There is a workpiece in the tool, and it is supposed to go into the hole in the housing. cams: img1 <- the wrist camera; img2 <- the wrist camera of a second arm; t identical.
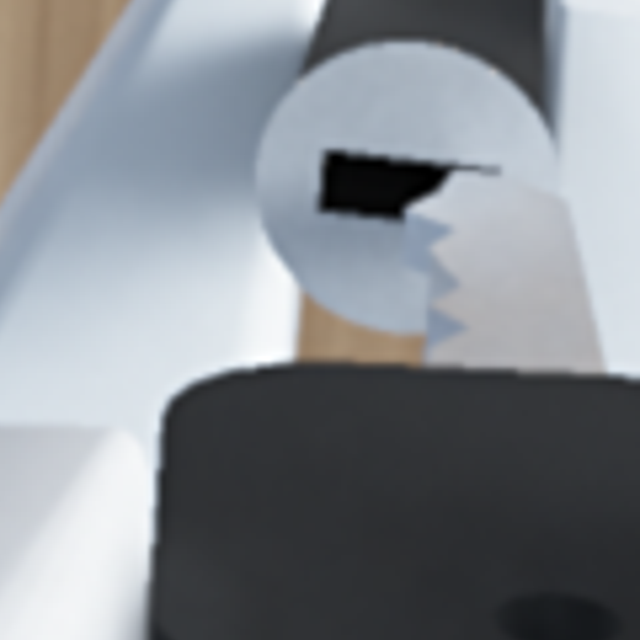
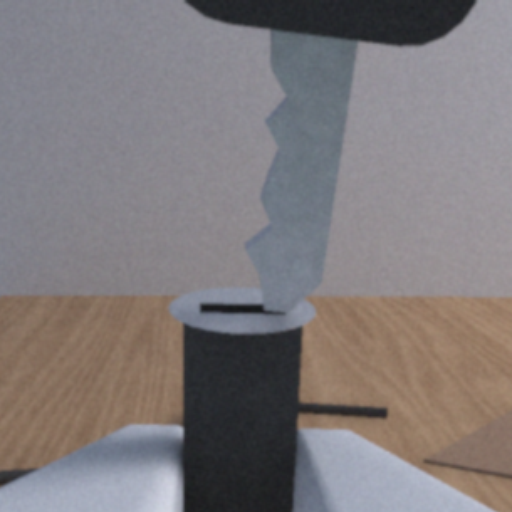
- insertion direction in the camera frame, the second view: [-0.03, 0.90, 0.43]
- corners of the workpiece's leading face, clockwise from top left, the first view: x=454, y=170, x=504, y=173, x=500, y=227, x=450, y=225
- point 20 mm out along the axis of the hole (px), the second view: x=248, y=74
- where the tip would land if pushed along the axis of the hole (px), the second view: x=275, y=309
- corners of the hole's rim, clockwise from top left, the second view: x=200, y=303, x=284, y=305, x=286, y=315, x=199, y=313
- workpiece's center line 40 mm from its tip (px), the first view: x=545, y=620
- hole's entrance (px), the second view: x=242, y=309
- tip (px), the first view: x=477, y=199
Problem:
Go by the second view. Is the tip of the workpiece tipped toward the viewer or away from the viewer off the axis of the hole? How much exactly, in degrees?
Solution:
0°
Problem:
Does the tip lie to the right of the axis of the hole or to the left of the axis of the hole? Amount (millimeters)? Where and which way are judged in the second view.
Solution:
right, 3.0 mm
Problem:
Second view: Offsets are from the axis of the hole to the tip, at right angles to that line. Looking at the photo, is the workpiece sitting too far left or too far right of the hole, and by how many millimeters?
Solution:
Too far right, 3.0 mm
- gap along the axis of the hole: 0.2 mm
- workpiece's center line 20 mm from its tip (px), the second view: x=307, y=73
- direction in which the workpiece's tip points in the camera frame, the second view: [-0.12, 0.90, 0.42]
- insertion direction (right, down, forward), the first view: [-0.04, -0.46, 0.89]
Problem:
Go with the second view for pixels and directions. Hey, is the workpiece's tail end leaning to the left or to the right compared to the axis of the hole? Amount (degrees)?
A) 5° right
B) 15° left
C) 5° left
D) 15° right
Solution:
A
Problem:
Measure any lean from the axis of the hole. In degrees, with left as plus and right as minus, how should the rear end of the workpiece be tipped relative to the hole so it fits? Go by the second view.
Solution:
+5°
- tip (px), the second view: x=275, y=307
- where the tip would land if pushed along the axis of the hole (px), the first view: x=477, y=197
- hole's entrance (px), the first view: x=408, y=190
